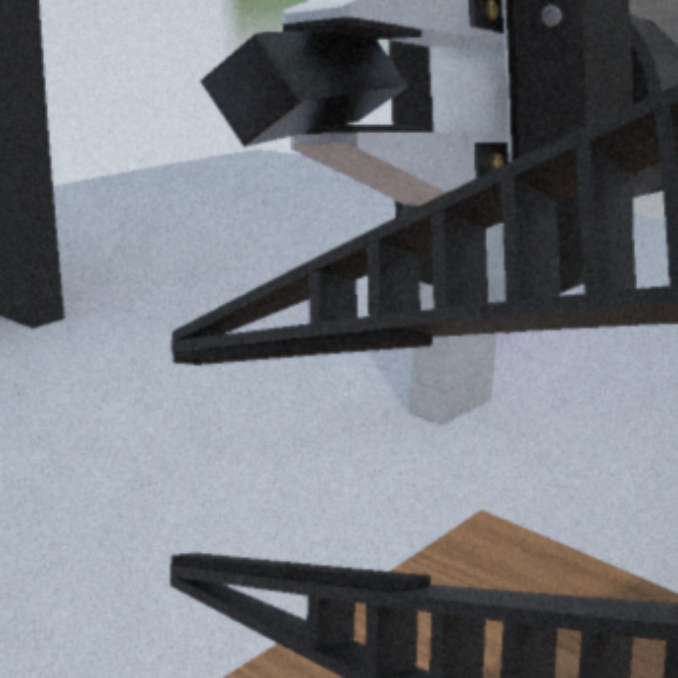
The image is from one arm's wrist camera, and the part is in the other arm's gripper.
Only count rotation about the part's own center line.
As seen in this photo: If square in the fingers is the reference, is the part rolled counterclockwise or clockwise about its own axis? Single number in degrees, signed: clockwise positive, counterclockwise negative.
-31

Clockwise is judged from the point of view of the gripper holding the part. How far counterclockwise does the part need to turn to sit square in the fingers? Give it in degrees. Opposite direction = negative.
31
